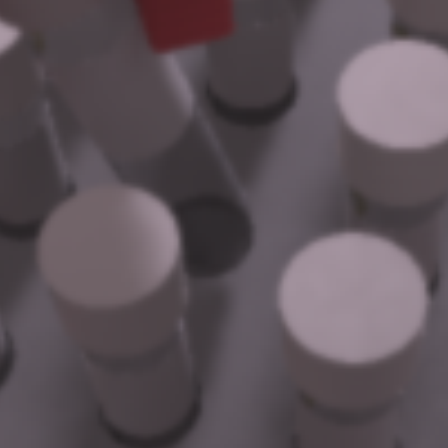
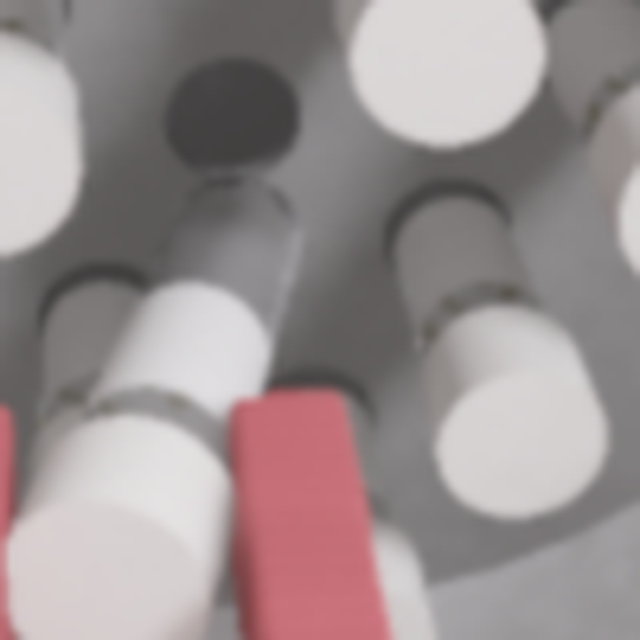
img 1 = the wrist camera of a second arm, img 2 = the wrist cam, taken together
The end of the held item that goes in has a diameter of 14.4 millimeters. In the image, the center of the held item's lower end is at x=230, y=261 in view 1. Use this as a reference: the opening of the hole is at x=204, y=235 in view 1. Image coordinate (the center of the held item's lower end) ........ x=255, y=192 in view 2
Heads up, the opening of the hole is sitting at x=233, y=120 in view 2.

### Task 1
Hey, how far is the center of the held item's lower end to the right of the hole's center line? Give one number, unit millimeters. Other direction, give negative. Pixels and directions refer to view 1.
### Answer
4
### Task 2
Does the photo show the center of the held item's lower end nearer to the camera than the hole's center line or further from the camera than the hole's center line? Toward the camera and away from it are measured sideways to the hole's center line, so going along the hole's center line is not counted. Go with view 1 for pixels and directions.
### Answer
Nearer
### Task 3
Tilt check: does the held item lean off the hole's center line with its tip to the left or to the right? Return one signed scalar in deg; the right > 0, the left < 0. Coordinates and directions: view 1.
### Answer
13
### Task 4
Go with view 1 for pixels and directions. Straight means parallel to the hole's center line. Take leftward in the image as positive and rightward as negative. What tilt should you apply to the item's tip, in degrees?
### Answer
13°
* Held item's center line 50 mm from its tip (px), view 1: x=118, y=76
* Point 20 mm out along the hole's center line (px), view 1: x=194, y=166
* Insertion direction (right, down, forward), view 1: [0.06, 0.50, 0.86]
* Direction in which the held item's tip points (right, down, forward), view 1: [0.29, 0.47, 0.84]
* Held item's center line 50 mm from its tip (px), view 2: x=179, y=391
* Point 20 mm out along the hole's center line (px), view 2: x=247, y=192
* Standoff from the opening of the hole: 3 mm
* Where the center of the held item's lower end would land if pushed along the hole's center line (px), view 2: x=252, y=180
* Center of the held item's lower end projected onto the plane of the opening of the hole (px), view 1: x=231, y=272
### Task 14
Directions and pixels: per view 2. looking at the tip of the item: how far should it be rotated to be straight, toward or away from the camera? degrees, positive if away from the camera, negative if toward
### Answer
-5°
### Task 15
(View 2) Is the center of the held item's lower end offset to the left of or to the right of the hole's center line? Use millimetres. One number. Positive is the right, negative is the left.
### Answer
1
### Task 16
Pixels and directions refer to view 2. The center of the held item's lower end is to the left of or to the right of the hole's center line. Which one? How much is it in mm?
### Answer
Right, 1 mm
